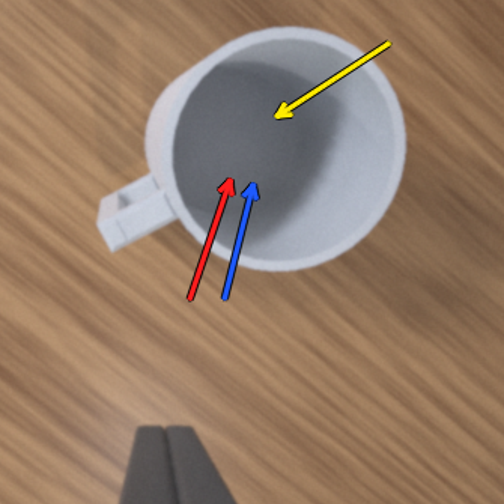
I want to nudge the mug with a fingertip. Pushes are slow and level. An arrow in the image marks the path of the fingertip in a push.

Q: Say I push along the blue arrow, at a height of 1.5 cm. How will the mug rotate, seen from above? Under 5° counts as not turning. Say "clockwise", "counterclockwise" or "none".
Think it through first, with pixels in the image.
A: The push goes from (224, 298) to (253, 185).
In the image, it goes mostly up.
The center of mass is at (230, 152). Projected to the push's height, it's at (218, 149).
The push's line passes right of the center of mass.
Pushing up, right of the center of mass, turns it counterclockwise.
Answer: counterclockwise
